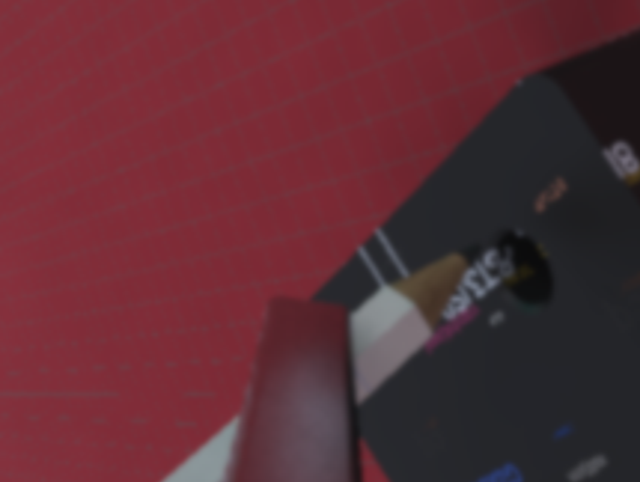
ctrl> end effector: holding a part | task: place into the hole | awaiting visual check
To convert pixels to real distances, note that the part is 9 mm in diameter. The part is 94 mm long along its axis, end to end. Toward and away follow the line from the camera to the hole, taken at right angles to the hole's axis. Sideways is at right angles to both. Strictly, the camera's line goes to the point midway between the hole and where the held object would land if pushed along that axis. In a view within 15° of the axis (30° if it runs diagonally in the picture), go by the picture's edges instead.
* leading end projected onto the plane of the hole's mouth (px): (507, 230)
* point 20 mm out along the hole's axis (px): (399, 336)
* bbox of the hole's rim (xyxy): [490, 234, 548, 307]
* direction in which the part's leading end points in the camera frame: [0.70, -0.56, 0.45]
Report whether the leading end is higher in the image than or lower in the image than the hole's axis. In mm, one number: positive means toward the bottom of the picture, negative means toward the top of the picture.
-5
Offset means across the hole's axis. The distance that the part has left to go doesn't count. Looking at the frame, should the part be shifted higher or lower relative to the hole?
Lower
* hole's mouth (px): (519, 271)
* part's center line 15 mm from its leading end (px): (392, 325)
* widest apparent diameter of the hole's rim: 79 px
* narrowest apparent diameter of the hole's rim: 50 px
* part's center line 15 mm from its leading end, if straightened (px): (385, 293)
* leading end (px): (478, 245)
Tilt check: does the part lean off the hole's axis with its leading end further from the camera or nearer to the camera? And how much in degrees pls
nearer, 12°
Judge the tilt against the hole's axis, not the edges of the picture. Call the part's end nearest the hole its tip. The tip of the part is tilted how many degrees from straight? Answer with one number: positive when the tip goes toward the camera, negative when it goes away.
+12°
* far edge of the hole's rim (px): (497, 282)
